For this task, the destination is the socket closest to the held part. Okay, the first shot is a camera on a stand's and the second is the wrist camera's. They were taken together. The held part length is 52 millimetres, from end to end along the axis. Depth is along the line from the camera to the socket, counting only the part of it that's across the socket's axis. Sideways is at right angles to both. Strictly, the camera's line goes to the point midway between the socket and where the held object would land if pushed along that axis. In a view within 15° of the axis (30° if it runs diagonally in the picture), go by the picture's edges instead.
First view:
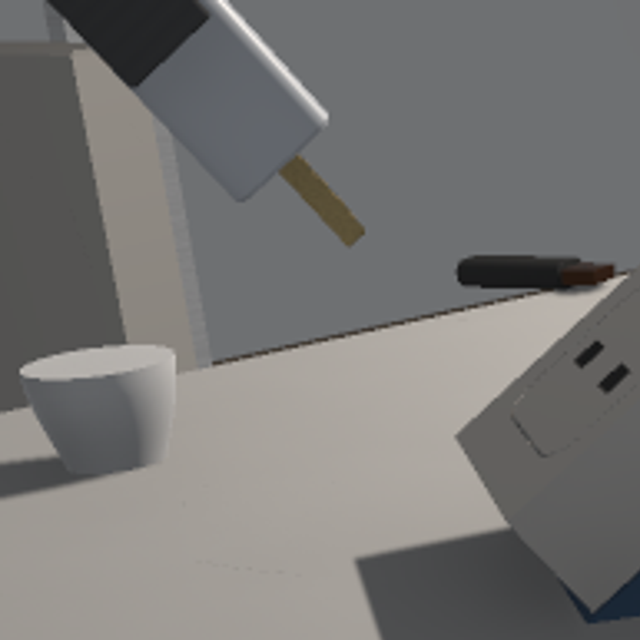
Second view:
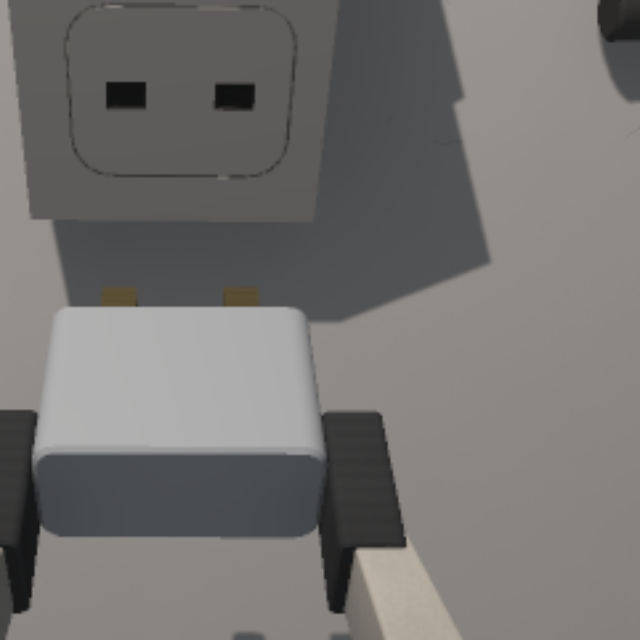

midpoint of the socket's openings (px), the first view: (601, 366)
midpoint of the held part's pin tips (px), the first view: (350, 228)
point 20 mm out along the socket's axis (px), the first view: (525, 280)
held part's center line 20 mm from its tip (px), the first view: (262, 133)
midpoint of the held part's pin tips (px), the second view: (180, 294)
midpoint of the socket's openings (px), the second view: (180, 96)
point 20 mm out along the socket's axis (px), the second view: (180, 144)
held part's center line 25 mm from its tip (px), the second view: (179, 382)
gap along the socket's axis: 4.58 cm
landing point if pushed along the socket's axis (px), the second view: (180, 168)
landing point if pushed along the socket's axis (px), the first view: (533, 428)

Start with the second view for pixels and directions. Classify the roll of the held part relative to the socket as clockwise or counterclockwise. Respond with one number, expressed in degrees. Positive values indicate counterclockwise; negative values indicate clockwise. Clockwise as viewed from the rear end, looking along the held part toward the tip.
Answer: 0

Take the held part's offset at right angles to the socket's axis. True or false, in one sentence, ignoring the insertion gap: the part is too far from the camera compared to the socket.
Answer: True, it is too far from the camera.

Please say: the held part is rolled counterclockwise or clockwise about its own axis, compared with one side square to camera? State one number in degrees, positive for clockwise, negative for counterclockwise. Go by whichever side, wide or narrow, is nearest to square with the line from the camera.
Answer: 0

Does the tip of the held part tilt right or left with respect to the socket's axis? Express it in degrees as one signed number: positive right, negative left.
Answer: 0

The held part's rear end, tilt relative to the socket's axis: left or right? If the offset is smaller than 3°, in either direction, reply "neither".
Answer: neither
